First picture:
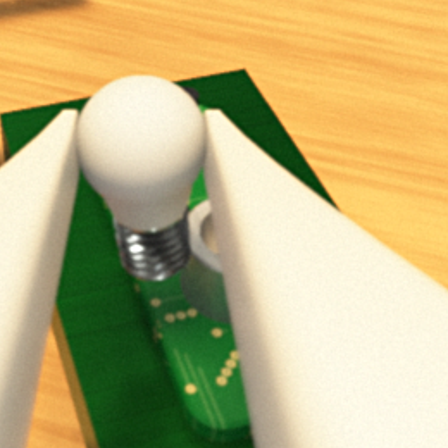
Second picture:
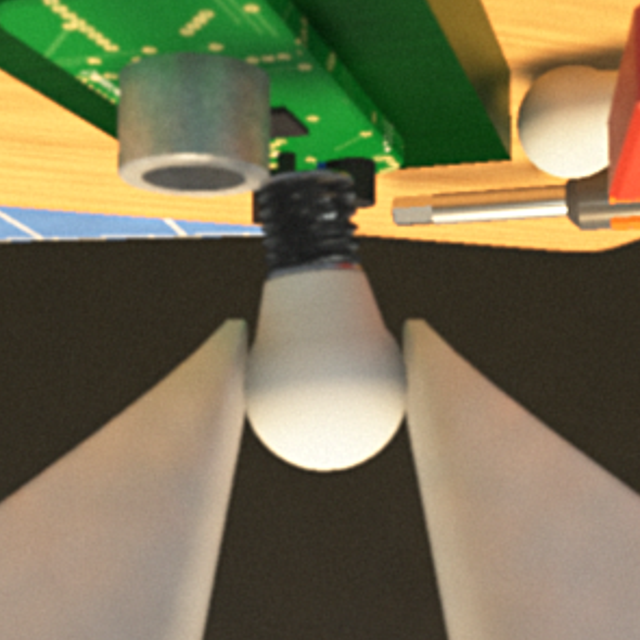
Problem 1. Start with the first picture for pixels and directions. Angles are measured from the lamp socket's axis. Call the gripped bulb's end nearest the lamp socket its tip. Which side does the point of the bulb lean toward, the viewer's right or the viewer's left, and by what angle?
The viewer's right, 6°
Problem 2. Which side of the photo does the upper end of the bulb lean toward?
The left.
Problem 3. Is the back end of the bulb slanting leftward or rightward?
It slants leftward.
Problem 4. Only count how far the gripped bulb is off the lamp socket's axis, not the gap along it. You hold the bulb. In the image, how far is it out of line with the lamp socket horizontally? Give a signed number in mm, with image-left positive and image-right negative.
+13.5 mm
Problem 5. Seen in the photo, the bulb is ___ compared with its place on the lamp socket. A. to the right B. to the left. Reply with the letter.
B
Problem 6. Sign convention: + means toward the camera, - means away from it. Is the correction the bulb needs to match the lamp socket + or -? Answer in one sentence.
The correction is -.
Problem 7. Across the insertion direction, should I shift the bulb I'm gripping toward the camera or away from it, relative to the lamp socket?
I should shift it away from the camera.
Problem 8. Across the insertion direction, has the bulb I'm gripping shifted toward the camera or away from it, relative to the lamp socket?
It has shifted toward the camera.
